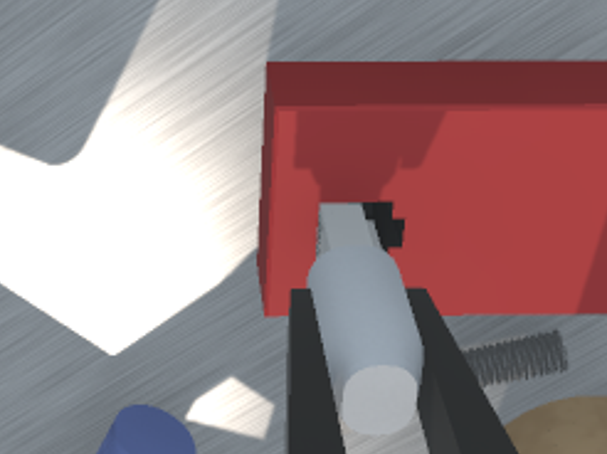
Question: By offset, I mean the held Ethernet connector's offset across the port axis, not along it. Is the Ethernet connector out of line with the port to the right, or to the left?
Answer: left
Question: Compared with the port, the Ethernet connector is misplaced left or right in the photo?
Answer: Left
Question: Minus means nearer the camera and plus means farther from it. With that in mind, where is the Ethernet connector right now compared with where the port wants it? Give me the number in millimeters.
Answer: -2.8 mm
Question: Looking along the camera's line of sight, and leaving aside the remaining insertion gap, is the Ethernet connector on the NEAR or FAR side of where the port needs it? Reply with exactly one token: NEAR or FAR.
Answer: NEAR
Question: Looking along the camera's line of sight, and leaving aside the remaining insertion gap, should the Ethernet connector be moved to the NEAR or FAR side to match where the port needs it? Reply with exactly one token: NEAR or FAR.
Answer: FAR
